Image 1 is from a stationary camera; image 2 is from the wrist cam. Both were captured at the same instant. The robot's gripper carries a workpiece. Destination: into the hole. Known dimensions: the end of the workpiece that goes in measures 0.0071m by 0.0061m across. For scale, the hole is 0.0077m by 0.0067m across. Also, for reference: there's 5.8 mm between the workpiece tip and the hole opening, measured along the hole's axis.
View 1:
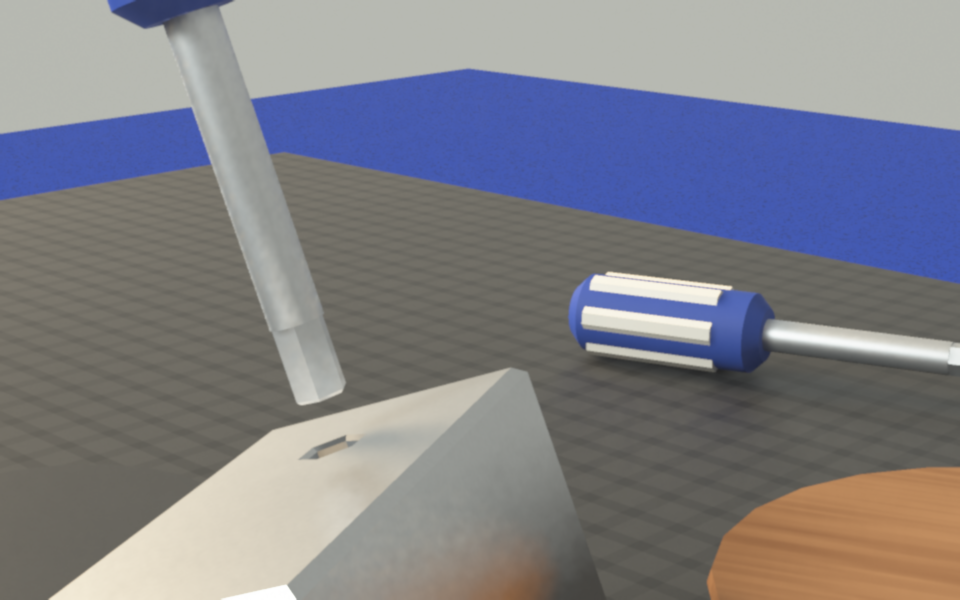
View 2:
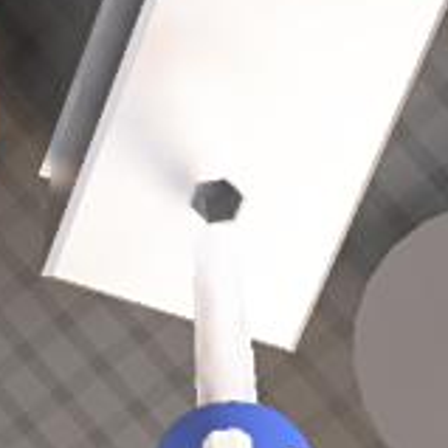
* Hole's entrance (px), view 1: (332, 446)
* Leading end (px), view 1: (322, 396)
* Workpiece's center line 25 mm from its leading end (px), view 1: (257, 208)
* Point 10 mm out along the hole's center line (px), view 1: (304, 372)
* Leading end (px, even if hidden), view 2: (215, 245)
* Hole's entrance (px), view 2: (217, 203)
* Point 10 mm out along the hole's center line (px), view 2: (221, 236)
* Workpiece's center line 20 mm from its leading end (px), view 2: (220, 317)
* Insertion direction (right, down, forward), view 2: [0.00, -0.34, 0.94]
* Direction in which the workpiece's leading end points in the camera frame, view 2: [0.02, -0.34, 0.94]
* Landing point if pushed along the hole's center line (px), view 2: (213, 225)
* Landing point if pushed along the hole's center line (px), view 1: (338, 438)
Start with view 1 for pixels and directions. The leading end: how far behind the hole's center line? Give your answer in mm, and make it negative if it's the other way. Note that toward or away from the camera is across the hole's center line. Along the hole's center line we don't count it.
3.5
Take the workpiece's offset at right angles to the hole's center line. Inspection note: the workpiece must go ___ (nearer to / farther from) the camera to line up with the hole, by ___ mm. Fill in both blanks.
Nearer to, 3.5 mm
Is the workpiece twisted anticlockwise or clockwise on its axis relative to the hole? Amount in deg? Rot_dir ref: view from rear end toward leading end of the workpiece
Anticlockwise, 19 degrees
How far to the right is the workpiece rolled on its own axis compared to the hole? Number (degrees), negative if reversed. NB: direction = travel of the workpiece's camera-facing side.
19
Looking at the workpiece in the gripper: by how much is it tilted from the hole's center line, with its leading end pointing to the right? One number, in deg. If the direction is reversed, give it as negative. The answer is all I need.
-1
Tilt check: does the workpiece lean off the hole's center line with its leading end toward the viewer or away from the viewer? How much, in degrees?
Away, 1 degree
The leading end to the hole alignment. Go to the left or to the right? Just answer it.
Left
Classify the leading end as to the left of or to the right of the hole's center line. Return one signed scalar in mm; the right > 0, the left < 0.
1.1
